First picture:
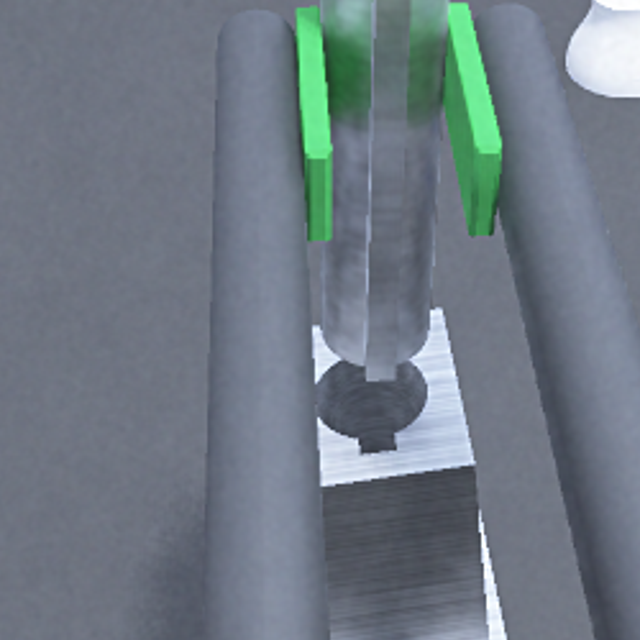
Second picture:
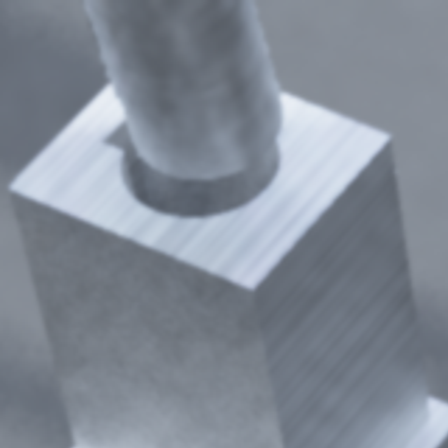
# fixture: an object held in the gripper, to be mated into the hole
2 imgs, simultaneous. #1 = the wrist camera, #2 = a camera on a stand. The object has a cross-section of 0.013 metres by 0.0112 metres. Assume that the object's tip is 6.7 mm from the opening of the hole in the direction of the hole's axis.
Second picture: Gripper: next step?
Swing the object's top 5° right and 5° to the far side, pivoting on its tip. Move the object 1 mm left and 3 mm to the far side. Then slide it straight in.
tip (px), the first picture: (374, 327)
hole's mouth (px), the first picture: (370, 394)
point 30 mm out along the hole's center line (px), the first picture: (338, 171)
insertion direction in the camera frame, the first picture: [0.11, 0.80, 0.59]
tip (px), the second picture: (208, 120)
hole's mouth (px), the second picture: (200, 161)
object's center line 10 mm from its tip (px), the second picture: (178, 28)
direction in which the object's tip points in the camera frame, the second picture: [0.03, 0.53, 0.85]
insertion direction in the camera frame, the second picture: [-0.02, 0.62, 0.79]
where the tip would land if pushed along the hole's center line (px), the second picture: (221, 186)
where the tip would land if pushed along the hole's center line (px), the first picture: (380, 372)
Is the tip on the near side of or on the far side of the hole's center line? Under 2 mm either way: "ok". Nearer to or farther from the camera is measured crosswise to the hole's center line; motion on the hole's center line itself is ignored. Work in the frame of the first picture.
far side
